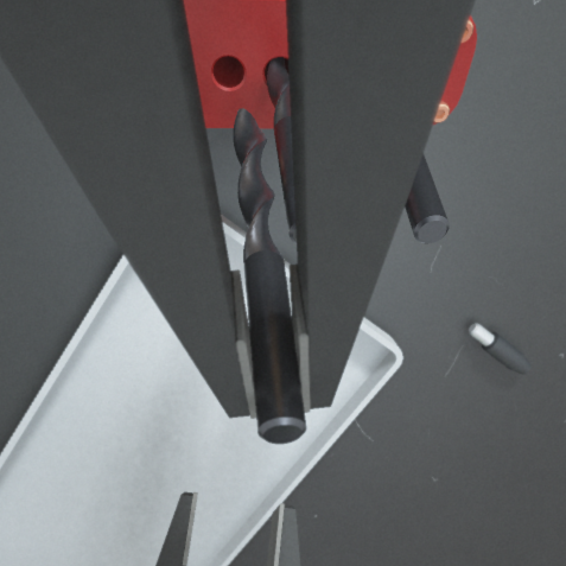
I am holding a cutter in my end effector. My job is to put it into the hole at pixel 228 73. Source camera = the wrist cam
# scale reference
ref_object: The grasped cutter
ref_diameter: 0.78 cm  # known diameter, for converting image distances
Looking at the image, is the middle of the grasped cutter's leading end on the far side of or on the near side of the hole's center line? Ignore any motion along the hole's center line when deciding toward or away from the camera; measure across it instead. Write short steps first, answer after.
Leading end at (248, 122), hole at (228, 73)
Gap along the axis ≈ 29.2 mm
Pushed straight in, it lands at (241, 57)
Its miss has a component of 15.7 px to the near side
Scale that way ≈ 3.96 px/mm
Offset = 15.7 / 3.96 = 4.0 mm
=> near side
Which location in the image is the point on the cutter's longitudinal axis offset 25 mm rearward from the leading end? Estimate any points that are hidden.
(256, 191)
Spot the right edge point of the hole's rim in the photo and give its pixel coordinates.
(244, 72)
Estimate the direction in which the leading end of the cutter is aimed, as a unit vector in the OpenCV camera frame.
[-0.12, -0.84, 0.53]
